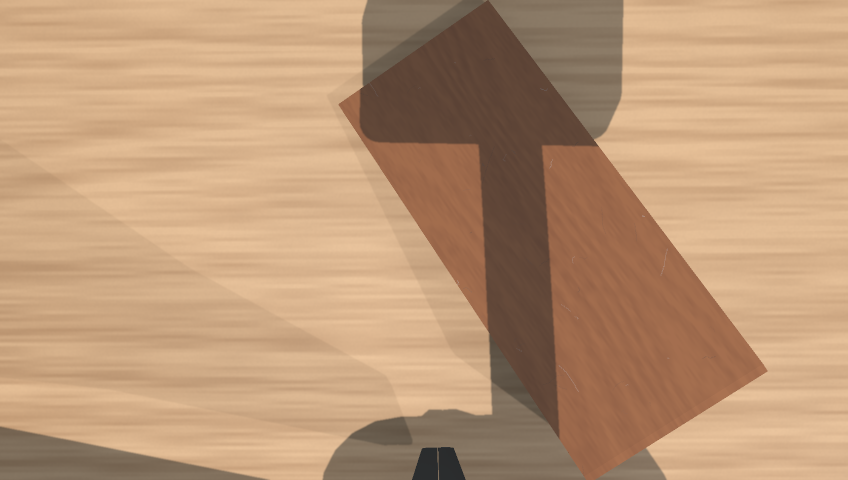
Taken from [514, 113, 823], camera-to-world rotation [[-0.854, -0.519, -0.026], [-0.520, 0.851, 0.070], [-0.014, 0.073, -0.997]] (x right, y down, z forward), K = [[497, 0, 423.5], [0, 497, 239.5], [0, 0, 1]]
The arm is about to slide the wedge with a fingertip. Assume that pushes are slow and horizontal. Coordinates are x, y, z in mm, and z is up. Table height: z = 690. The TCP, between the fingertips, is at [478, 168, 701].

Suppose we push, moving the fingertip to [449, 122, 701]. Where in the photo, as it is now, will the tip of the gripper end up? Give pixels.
[635, 373]

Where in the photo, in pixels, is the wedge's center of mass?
[561, 272]

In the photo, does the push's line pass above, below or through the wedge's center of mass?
Below it

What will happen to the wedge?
It slides, and turns counterclockwise by about 30° (seen from above).
